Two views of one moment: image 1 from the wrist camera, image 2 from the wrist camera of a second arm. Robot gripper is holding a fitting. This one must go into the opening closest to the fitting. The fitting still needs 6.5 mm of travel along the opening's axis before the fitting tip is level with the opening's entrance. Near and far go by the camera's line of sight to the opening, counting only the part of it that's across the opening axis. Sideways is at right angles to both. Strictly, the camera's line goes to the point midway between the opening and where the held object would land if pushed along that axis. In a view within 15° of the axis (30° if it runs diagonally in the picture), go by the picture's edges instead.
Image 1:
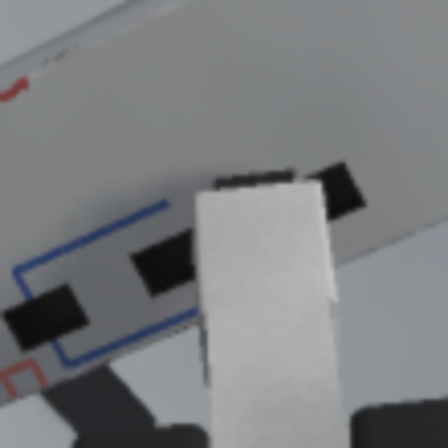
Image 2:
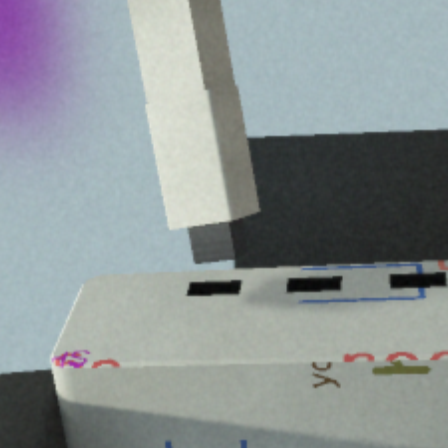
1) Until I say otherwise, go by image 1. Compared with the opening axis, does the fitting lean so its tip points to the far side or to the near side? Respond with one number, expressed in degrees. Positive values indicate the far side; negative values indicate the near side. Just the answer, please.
-3
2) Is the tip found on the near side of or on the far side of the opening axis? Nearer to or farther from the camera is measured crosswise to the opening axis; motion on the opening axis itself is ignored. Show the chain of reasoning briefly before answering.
Image 1: tip at x=255, y=190, opening at x=316, y=200
Image 2: tip at x=221, y=259, opening at x=214, y=288
Let g be the gap along the axis, d the offset away from image 1's camera, and s the offset to the right in image 1
s ≈ -4.8 mm
In image 1 it looks 1.8 mm out along the axis: 0.39 g + 0.92 d + 0.03 s = 1.8
In image 2 it looks 3.8 mm out along the axis: 0.9 g + 0.19 d + 0.4 s = 3.8
Solving: g = 6.5 mm, d = -0.6 mm
Final answer: near side
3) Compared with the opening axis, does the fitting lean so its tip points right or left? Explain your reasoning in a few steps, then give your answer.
Tip at x=255, y=190
30 mm back along its center line: x=276, y=407
If it were straight, that would be at x=165, y=329
The difference has a component of 135.9 px right
At about 13.65 px/mm, that's 135.9 / 13.65 = 10.0 mm
Its tail end leans asin(10.0 / 30) = 19° that way, so its tip points left
Final answer: left
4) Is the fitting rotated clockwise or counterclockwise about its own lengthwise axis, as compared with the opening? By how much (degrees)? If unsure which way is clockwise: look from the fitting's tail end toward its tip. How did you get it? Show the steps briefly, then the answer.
Across its tip, its midline runs from x=215, y=195 to x=296, y=186
Matched to the opening, that would run from x=220, y=208 to x=291, y=172
So it's rolled about 24° clockwise
Final answer: clockwise, 24°
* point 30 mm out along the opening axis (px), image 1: x=237, y=336
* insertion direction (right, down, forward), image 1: [0.32, -0.44, 0.84]
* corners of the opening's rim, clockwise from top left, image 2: x=189, y=282, x=242, y=280, x=239, y=294, x=186, y=296
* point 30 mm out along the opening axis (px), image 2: x=194, y=79
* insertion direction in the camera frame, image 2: [0.13, 0.85, 0.52]
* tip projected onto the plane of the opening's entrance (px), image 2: x=225, y=302
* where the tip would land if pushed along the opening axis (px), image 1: x=272, y=165
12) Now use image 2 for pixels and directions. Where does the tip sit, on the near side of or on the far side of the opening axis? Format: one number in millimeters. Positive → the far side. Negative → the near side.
-4.6
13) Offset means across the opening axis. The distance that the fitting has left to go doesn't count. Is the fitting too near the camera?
Yes
